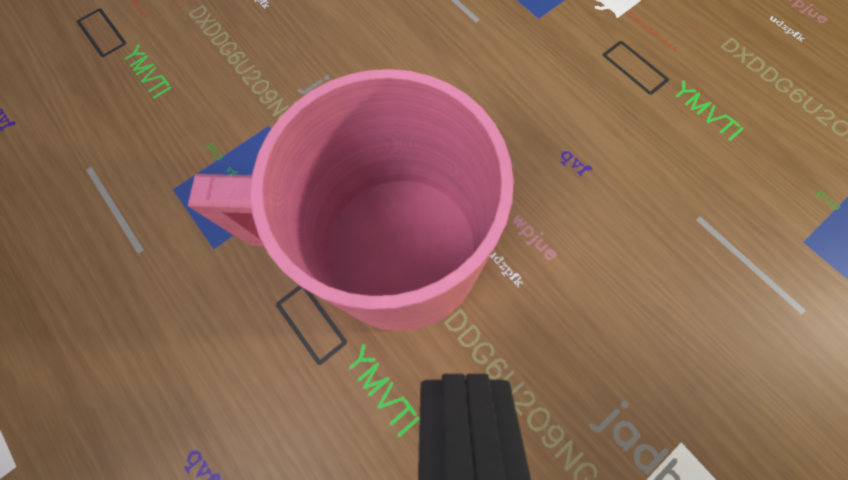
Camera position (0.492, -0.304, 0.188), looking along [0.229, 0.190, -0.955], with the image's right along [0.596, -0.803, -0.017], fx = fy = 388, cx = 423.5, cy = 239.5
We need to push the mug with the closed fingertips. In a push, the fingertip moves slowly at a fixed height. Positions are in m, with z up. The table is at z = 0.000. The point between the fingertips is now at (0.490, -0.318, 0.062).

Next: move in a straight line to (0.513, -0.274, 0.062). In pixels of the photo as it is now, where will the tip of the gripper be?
(397, 252)

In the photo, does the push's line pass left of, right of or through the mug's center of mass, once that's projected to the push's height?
Through it

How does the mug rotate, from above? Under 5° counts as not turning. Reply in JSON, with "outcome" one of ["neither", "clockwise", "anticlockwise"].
{"outcome": "neither"}

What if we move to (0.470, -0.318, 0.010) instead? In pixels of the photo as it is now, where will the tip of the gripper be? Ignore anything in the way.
(426, 424)

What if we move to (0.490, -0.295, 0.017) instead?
(411, 350)
